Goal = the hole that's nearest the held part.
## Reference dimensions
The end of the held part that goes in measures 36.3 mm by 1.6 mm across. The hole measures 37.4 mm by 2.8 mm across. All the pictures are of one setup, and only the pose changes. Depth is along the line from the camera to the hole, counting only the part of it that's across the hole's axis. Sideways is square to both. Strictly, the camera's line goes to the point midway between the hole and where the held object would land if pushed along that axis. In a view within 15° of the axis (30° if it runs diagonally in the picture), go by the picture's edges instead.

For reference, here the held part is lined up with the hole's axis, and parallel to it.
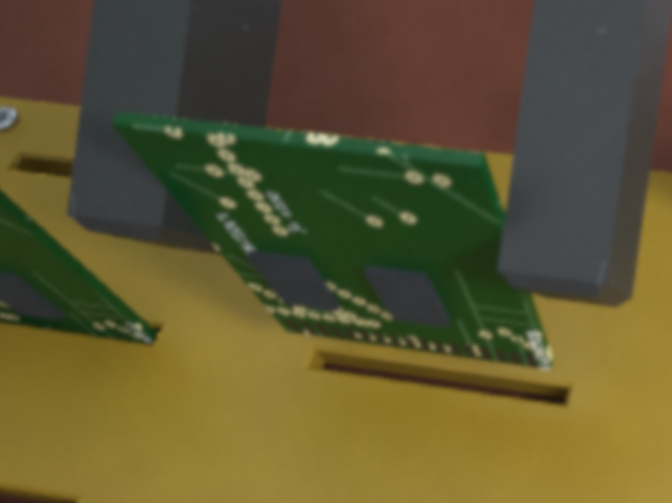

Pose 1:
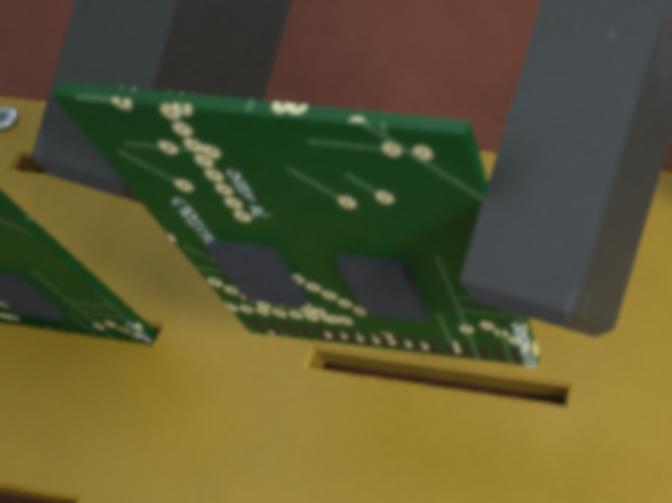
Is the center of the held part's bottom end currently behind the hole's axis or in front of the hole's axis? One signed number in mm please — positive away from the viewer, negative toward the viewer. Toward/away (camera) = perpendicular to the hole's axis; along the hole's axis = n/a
-2.7
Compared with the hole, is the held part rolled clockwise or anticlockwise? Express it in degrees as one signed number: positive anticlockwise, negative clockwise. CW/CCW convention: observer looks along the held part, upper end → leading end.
2
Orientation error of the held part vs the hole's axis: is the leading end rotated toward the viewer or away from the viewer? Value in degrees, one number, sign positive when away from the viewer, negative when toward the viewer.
0
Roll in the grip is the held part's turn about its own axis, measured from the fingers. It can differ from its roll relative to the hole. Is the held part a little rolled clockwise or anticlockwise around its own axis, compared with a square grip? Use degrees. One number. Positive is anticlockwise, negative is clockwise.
11

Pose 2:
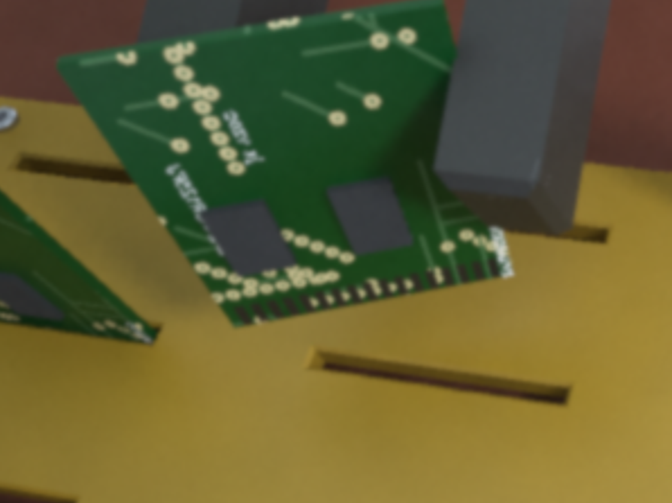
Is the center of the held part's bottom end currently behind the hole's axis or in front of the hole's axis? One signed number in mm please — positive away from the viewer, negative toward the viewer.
8.1
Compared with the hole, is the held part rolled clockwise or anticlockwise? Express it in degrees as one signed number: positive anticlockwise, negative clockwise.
24
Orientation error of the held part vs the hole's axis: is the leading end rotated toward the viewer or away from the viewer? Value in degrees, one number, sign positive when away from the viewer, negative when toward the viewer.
-6
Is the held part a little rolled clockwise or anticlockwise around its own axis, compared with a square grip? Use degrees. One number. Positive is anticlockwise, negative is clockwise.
24

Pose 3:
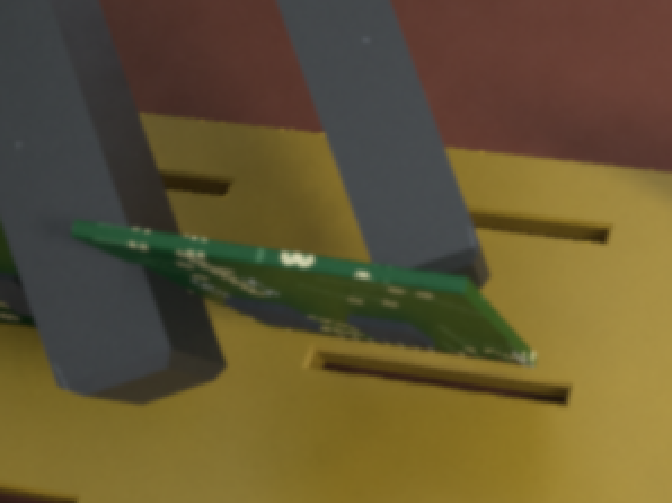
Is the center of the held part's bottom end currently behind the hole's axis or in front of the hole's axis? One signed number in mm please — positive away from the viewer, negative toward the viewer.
2.5
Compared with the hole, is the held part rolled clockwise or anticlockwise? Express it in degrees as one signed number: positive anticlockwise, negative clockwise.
1
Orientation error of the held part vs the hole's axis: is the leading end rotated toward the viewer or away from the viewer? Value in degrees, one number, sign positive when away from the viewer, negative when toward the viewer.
16
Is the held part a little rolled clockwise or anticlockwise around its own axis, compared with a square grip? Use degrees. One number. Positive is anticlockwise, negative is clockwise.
-30

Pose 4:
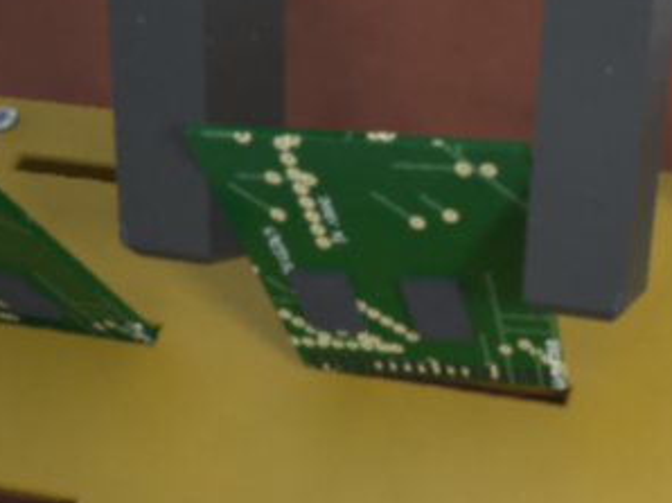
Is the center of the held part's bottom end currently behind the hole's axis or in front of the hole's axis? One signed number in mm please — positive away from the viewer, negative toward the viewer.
-0.6
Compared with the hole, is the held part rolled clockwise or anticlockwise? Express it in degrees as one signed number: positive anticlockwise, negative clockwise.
5
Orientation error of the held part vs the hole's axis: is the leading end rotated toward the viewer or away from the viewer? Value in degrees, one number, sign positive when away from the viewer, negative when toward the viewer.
-8
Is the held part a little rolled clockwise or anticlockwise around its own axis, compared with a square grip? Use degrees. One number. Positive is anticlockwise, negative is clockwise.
5

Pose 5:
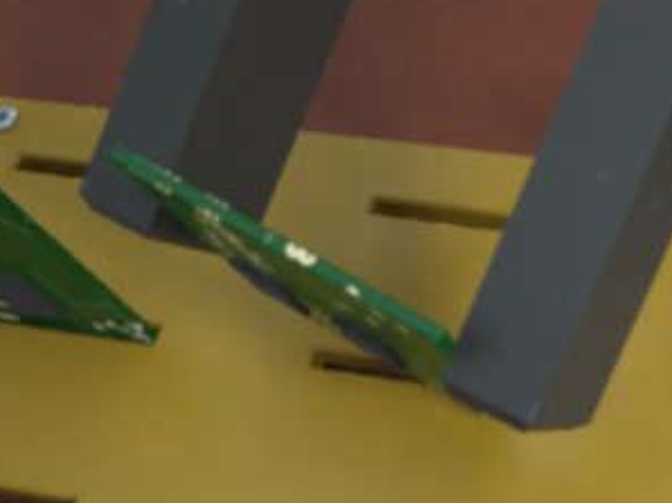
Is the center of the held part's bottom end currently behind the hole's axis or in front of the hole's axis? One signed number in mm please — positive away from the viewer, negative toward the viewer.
4.6
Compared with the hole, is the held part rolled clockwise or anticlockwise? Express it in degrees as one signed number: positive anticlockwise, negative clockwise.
-19
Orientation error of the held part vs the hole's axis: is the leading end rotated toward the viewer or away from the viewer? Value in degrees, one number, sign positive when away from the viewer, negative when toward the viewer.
14
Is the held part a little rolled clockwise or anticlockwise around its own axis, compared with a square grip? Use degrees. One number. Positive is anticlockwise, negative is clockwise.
-1

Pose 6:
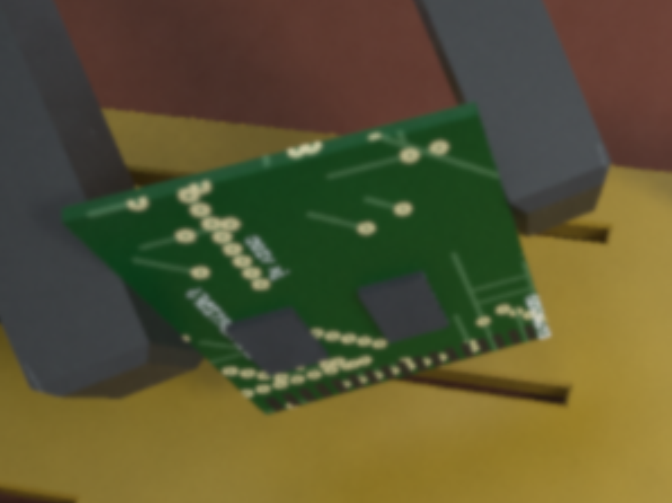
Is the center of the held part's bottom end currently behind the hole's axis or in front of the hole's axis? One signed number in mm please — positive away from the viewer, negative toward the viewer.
-4.3
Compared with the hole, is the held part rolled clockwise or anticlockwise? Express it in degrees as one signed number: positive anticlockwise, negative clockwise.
27
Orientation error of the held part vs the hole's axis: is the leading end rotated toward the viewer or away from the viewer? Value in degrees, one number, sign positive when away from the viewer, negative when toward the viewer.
0
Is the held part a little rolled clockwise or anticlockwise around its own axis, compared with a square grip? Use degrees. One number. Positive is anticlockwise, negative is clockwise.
-8

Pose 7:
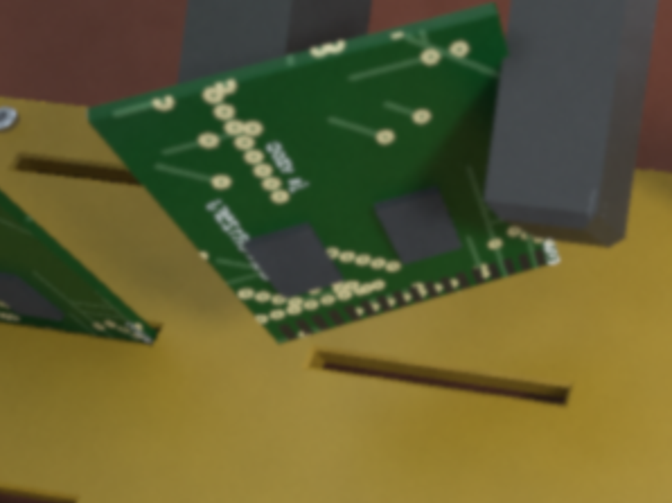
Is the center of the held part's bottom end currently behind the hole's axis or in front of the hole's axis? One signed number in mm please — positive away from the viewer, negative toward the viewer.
2.4
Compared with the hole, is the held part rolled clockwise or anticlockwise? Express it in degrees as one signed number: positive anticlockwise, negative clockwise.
29
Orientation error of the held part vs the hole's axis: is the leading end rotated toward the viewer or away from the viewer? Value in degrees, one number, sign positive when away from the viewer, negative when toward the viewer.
1
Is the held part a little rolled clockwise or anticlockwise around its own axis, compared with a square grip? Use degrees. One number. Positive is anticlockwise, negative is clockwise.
29
